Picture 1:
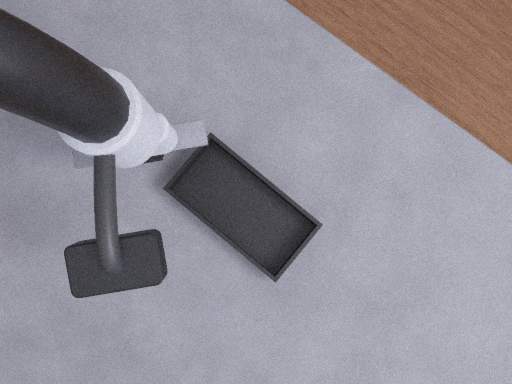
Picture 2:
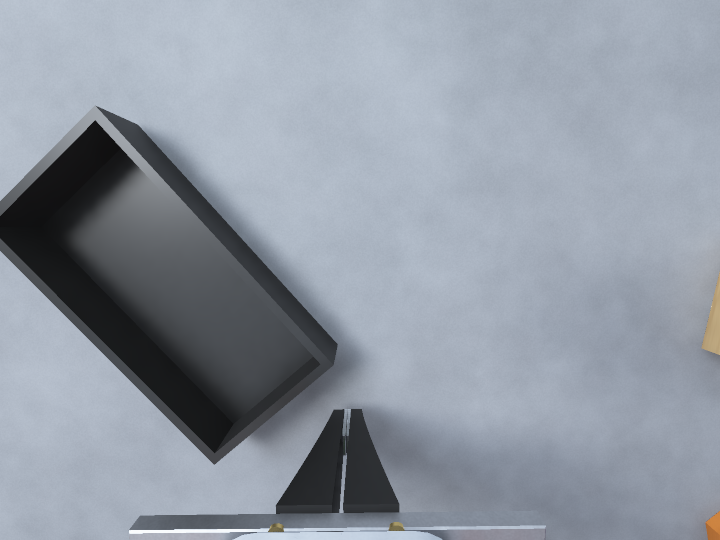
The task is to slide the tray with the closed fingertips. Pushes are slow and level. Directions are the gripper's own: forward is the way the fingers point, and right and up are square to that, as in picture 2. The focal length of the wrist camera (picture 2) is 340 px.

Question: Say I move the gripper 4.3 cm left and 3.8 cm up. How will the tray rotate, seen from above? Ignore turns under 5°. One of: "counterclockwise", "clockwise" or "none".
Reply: none

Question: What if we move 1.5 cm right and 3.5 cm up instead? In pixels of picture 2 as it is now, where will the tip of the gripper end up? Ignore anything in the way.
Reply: (376, 350)

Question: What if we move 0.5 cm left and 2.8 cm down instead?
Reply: (340, 468)
